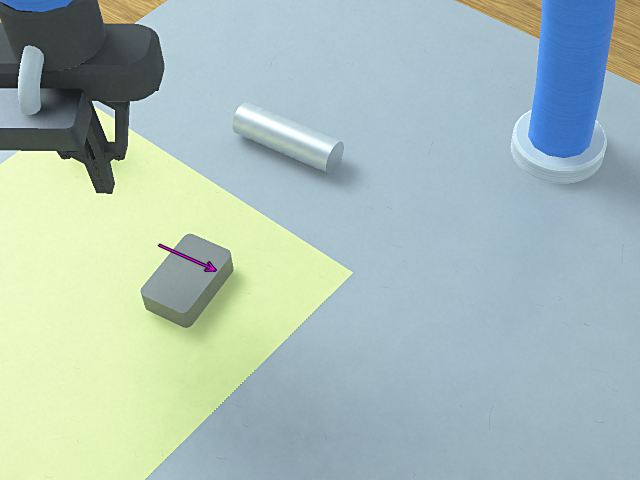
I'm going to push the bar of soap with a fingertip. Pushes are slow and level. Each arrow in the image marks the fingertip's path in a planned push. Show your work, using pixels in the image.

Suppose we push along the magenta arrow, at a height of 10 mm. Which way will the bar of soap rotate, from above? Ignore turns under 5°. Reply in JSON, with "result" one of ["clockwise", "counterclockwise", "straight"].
Center of mass: [188, 279]
Path: [159, 245] to [214, 269]
Looking along the push, its line passes 21 mm left of the center of mass.
Pushing on the left turns it clockwise.
Answer: {"result": "clockwise"}
